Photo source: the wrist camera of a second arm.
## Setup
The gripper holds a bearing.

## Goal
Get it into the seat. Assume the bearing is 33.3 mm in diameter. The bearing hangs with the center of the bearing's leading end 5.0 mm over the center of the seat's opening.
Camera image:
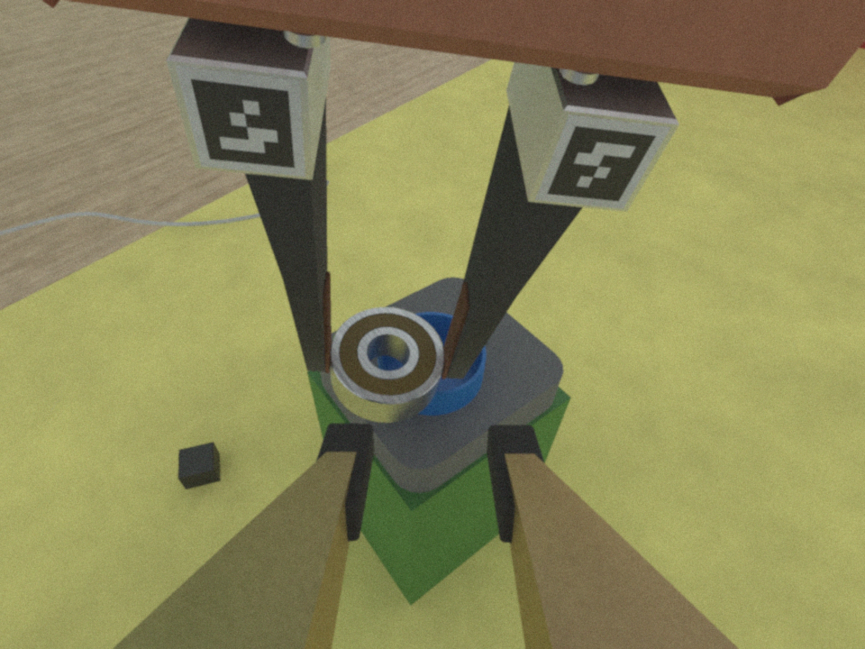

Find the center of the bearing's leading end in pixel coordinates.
(385, 373)

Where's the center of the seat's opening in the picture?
(432, 350)

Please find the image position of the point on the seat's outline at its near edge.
(433, 391)

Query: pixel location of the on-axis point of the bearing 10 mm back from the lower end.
(387, 355)

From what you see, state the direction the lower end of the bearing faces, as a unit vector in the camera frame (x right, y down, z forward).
[-0.14, 0.57, 0.81]

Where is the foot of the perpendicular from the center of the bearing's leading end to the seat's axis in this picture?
(432, 340)

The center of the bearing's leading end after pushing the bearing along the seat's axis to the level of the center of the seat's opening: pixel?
(385, 382)

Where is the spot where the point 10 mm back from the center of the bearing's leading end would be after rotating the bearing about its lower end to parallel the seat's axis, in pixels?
(384, 352)

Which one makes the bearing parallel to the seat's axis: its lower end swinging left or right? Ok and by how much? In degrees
Right, 6°

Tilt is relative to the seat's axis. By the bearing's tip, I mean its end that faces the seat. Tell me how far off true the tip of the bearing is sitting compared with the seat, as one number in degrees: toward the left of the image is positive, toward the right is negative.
6°

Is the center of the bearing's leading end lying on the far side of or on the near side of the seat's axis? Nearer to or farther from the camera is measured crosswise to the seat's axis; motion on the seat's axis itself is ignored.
Near side

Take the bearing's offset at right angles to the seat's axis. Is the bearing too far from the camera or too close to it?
Too close to the camera, by 13.3 mm.

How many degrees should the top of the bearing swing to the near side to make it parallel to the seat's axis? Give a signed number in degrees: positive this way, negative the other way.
-8

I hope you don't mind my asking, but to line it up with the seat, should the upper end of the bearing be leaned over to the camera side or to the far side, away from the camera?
Far side
